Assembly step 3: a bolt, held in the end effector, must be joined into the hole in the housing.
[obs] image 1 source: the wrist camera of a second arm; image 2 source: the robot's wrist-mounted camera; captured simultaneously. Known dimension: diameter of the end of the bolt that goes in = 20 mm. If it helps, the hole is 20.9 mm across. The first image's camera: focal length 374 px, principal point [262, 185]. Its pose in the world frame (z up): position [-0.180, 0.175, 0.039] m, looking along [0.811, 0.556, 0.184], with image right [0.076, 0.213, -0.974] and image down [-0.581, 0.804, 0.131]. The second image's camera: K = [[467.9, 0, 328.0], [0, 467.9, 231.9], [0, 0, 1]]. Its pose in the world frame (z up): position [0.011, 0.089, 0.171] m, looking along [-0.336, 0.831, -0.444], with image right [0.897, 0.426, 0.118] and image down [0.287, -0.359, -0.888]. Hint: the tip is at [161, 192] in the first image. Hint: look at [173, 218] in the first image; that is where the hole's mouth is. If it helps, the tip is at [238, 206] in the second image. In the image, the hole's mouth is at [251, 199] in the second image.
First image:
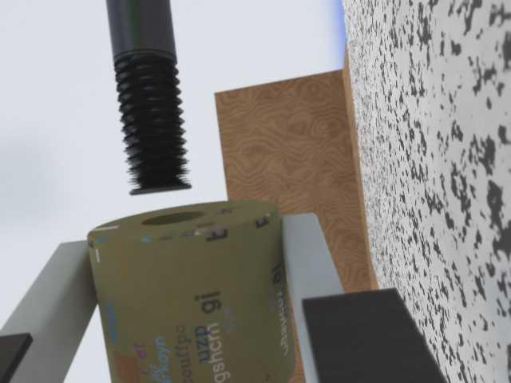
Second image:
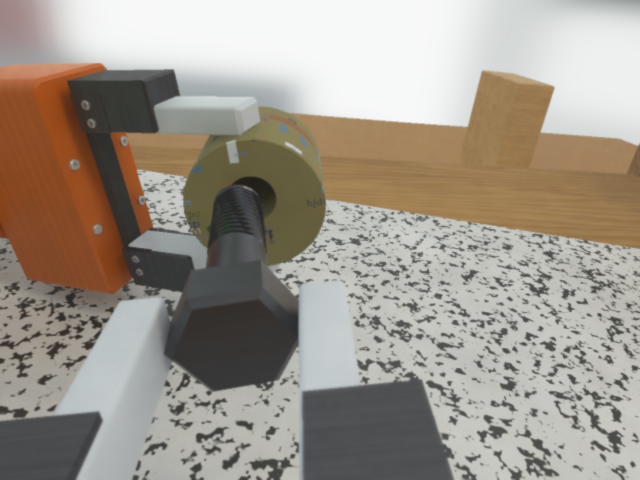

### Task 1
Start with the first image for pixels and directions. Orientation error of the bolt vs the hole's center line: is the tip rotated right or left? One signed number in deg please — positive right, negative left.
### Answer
-1
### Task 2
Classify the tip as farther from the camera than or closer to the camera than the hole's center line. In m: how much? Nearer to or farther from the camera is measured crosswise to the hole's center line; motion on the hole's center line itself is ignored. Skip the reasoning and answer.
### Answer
Closer, 0.0040 m
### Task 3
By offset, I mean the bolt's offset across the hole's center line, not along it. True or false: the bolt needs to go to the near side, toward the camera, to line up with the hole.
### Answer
False
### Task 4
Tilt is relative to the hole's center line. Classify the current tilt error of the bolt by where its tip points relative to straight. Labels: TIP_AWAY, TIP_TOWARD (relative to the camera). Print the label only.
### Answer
TIP_TOWARD
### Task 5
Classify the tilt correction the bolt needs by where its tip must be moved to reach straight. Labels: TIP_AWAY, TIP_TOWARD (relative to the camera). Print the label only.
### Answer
TIP_AWAY
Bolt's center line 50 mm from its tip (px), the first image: [142, 34]
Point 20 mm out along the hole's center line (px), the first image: [164, 157]
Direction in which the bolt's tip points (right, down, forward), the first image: [0.12, 0.99, 0.00]
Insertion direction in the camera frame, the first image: [0.12, 0.99, 0.10]
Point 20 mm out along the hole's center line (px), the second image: [247, 220]
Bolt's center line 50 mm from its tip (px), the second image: [237, 273]
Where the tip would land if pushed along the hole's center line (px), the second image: [240, 196]
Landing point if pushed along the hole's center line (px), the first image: [165, 221]
